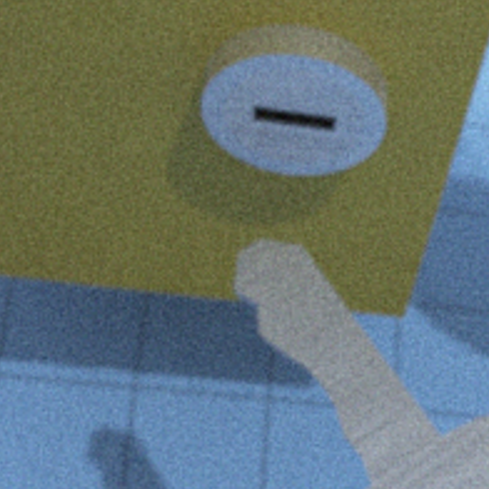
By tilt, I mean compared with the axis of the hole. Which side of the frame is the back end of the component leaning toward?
Right

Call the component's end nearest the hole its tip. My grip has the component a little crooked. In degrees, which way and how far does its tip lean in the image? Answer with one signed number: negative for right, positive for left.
32.9°

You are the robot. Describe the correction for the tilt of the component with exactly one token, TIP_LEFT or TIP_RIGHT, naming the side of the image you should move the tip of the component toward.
TIP_RIGHT

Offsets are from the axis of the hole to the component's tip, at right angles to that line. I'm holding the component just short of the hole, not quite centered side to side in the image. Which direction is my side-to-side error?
Leftward.

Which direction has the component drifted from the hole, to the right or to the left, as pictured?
It has drifted to the left.

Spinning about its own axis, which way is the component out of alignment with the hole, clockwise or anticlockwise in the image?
It's out anticlockwise.

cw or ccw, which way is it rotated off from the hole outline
ccw

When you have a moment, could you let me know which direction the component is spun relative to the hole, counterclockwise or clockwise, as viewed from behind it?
Counterclockwise

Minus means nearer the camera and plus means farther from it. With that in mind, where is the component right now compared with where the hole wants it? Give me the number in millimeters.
+1 mm

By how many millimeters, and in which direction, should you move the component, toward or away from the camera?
1 mm toward the camera

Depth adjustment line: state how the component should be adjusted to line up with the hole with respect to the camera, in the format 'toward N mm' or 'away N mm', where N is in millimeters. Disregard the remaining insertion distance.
toward 1 mm
